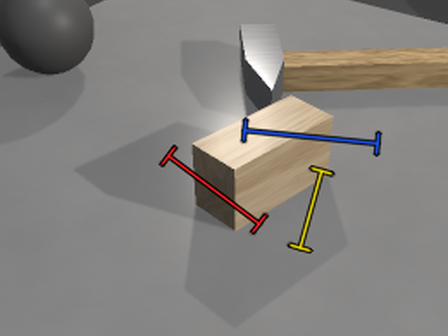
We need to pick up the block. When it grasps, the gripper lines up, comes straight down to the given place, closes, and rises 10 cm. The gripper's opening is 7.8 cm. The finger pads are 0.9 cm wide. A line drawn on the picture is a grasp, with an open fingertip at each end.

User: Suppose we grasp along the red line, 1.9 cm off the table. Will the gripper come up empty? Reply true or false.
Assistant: false
